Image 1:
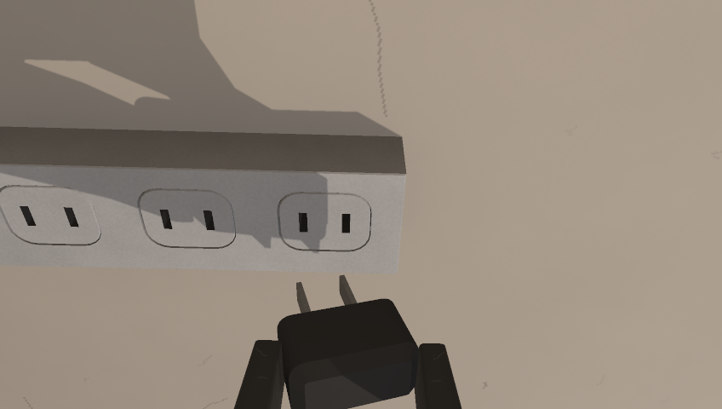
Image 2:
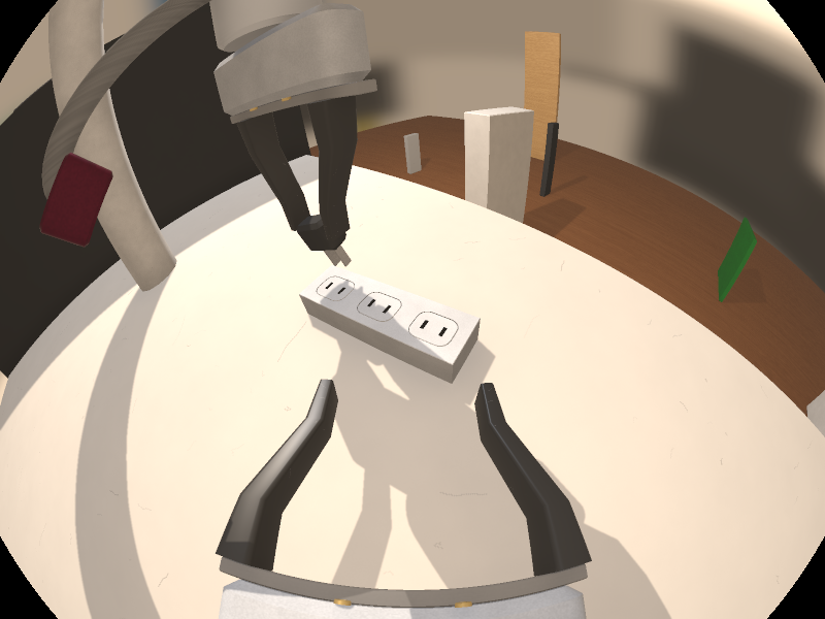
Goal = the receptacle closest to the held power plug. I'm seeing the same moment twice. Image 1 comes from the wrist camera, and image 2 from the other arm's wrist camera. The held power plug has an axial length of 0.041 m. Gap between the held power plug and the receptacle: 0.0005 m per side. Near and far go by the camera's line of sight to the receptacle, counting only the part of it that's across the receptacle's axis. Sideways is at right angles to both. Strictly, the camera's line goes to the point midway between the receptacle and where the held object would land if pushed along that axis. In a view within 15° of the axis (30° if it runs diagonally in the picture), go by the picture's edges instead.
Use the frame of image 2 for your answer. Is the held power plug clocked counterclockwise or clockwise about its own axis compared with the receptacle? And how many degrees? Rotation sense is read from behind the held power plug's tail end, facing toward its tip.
0 degrees

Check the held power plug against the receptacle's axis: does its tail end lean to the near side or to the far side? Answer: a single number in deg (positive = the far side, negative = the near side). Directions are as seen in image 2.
8

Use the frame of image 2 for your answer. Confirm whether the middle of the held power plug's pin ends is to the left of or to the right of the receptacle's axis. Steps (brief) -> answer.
Tip at (343, 263), receptacle at (335, 288)
Gap along the axis ≈ 13.4 mm
Pushed straight in, it lands at (347, 277)
Its miss has a component of 14.7 px right
Scale that way ≈ 1.34 px/mm
Offset = 14.7 / 1.34 = 11.0 mm
=> right

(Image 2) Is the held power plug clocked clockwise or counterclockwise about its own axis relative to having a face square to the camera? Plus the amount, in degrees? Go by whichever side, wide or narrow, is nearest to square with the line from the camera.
29 degrees counterclockwise

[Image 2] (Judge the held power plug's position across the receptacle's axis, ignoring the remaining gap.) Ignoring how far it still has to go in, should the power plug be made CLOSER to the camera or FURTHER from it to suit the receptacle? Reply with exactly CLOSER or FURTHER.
CLOSER

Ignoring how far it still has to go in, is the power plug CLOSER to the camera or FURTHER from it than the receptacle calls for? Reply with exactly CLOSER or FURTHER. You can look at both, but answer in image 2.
FURTHER

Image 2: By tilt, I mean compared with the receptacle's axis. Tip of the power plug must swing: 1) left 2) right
1

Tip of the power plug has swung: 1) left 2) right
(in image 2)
2
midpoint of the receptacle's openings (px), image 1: (324, 223)
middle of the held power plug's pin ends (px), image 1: (320, 286)
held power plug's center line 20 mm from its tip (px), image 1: (337, 330)
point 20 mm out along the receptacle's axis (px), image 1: (320, 269)
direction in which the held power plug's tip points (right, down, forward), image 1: [-0.28, -0.44, 0.85]
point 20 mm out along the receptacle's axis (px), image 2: (327, 266)
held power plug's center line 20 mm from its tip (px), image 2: (328, 242)
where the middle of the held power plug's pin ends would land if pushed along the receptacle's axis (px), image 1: (323, 256)

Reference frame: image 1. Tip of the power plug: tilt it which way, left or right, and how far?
16° to the right

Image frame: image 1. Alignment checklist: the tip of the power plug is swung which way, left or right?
left
